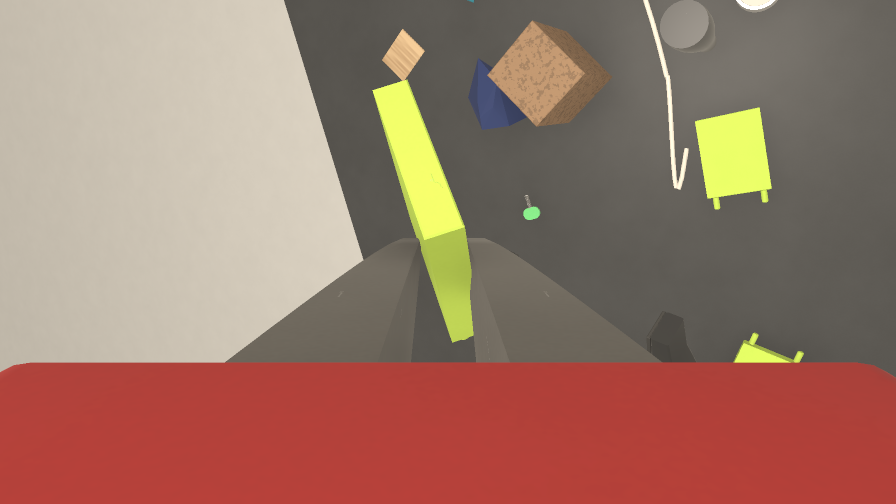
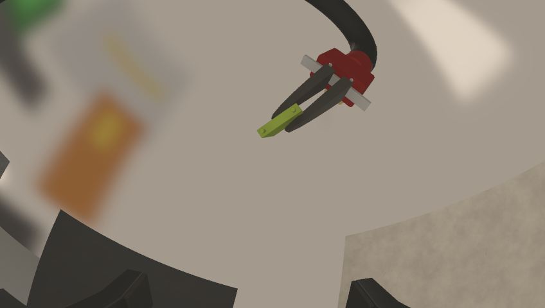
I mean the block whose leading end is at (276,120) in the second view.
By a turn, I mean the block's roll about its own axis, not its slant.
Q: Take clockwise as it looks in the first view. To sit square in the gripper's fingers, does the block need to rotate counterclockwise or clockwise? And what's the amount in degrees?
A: 17° clockwise

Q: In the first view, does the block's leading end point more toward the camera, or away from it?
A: Away
